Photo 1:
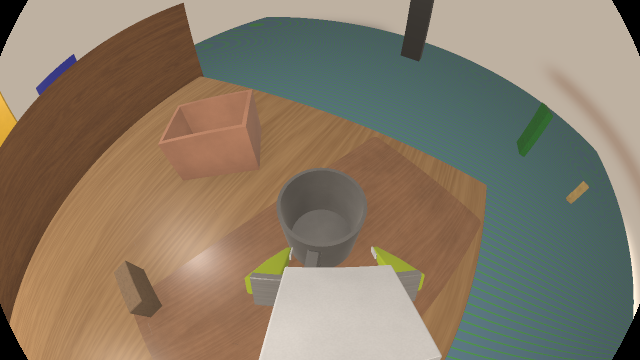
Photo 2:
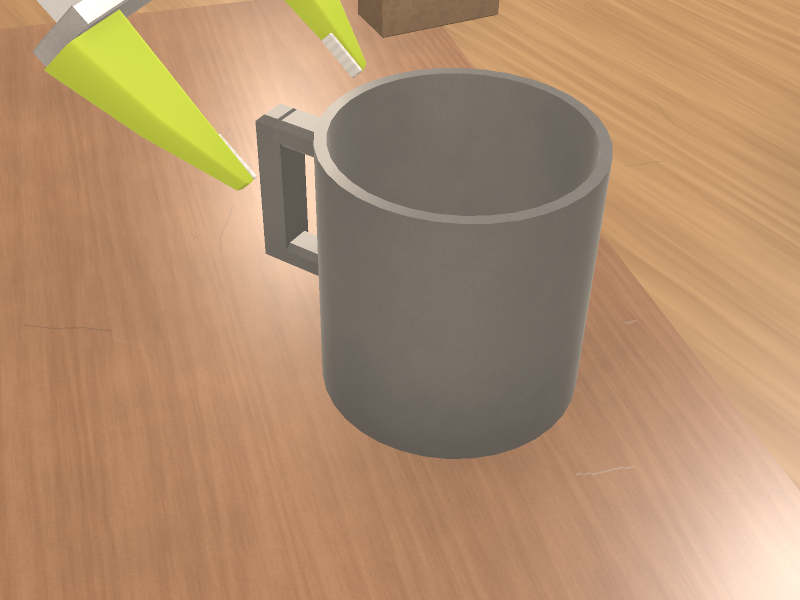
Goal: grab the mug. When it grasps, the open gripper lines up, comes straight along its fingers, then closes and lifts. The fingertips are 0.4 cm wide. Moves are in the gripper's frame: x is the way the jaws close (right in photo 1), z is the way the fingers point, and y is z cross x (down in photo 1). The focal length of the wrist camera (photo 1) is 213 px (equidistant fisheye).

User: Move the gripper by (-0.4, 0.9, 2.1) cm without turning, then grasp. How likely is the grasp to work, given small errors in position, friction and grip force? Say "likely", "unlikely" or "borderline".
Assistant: likely
